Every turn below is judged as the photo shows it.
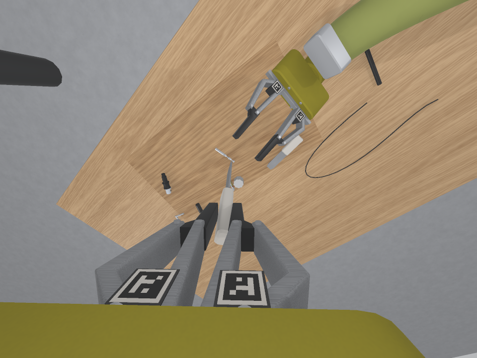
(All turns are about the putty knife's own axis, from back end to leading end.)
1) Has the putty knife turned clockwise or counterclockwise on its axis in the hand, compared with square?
clockwise

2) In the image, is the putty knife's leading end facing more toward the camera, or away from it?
away
